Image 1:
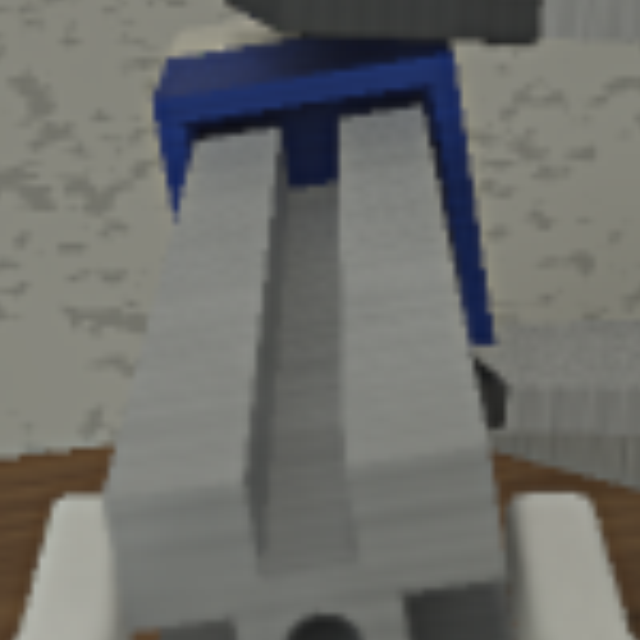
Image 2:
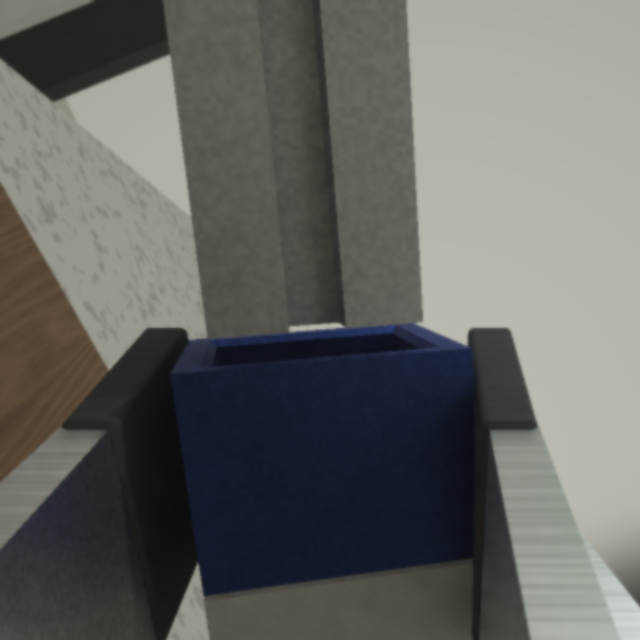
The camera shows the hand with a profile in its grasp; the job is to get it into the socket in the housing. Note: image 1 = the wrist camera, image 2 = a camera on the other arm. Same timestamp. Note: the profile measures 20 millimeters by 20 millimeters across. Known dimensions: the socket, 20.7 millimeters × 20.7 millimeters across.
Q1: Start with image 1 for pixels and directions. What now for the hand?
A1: It's lined up and straight, so push it straight in.
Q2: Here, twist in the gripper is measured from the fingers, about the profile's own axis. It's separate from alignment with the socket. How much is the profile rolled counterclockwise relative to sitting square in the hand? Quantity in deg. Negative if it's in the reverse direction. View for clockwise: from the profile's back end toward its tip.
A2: +9
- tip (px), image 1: [326, 233]
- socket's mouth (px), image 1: [326, 224]
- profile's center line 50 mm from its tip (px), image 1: [325, 415]
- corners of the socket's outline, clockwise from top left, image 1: [192, 129], [424, 93], [456, 316], [232, 350]
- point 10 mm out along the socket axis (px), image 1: [326, 252]
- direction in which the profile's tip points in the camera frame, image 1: [0.00, -0.31, 0.95]
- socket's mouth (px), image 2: [313, 343]
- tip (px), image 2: [309, 320]
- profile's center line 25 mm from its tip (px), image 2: [284, 56]
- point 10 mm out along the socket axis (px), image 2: [304, 245]
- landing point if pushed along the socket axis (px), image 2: [311, 343]
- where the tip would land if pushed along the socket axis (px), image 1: [326, 226]
